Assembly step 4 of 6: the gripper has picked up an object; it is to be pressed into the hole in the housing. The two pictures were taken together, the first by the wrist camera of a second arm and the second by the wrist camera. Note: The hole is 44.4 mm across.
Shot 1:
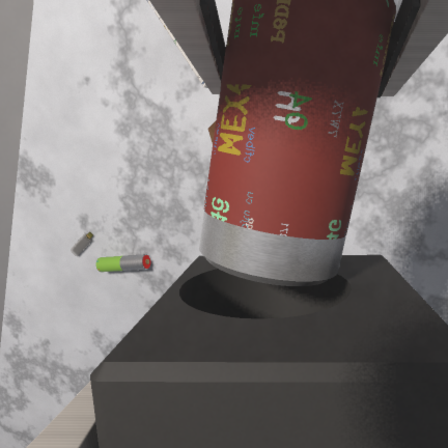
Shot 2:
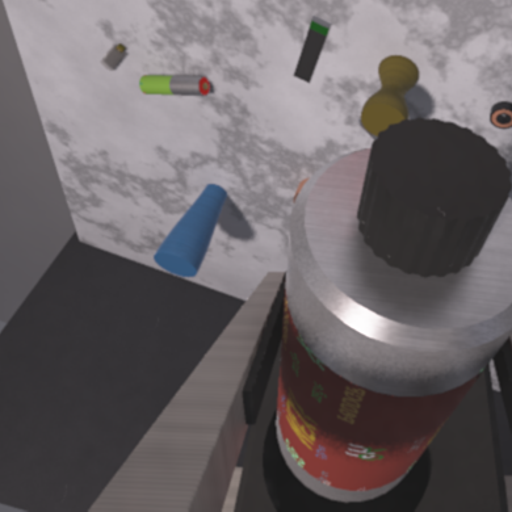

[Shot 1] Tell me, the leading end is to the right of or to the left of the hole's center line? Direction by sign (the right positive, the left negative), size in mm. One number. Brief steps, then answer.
Leading end at (268, 263), hole at (265, 285)
Gap along the axis ≈ 4.6 mm
Pushed straight in, it lands at (268, 279)
Its miss has a component of 2.6 px to the right
Scale that way ≈ 3.73 px/mm
Offset = 2.6 / 3.73 = 0.7 mm
Answer: 0.7

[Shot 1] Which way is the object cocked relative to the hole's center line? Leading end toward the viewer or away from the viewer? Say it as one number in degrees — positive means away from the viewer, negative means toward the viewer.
1

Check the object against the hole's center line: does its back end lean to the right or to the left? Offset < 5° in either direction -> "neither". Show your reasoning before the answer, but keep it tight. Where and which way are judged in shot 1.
Leading end at (268, 263)
50 mm back along its center line: (303, 68)
If it were straight, that would be at (264, 65)
The difference has a component of 38.2 px to the right
At about 4.1 px/mm, that's 38.2 / 4.1 = 9.3 mm
Its back end leans asin(9.3 / 50) = 11° that way, so its leading end points to the left
Answer: right

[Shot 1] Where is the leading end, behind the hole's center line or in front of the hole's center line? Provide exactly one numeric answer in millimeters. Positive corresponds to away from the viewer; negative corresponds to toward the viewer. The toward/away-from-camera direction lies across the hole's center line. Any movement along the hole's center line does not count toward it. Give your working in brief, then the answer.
Shot 1: leading end at (268, 263), hole at (265, 285)
Shot 2: leading end at (350, 419), hole at (348, 444)
Let g be the gap along the axis, d the offset away from shot 1's camera, and s the offset to the right in shot 1
s ≈ 0.7 mm
In shot 1 it looks 5.8 mm out along the axis: 0.95 g + 0.32 d = 5.8
In shot 2 it looks 5.6 mm out along the axis: 0.31 g + 0.93 d - 0.2 s = 5.6
Solving: g = 4.5 mm, d = 4.7 mm
Answer: 4.7
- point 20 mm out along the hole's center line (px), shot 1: (264, 209)
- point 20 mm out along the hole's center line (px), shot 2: (342, 415)
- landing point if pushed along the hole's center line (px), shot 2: (351, 426)

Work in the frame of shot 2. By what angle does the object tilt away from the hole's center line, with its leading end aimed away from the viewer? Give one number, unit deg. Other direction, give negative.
3

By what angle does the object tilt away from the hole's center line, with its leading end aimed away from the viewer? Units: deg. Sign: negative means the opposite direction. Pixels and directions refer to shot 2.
3

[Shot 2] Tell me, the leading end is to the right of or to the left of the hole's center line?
right

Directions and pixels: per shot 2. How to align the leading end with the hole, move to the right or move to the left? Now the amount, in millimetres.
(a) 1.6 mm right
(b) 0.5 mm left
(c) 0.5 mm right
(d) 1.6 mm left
d
